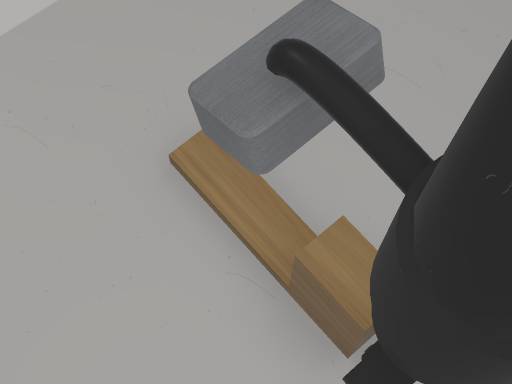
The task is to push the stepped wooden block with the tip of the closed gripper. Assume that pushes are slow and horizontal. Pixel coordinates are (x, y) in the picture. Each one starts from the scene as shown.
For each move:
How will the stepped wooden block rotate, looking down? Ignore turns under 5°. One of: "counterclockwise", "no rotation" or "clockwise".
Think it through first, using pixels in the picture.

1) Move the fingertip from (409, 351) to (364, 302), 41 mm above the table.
Center of mass: (317, 266)
The line of the push goes through the center of mass.
That leaves almost no lever to turn it.
Answer: no rotation

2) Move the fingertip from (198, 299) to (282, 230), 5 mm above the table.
Center of mass: (317, 266)
Looking along the push, its line passes 31 mm left of the center of mass.
Pushing on the left turns it clockwise.
Answer: clockwise
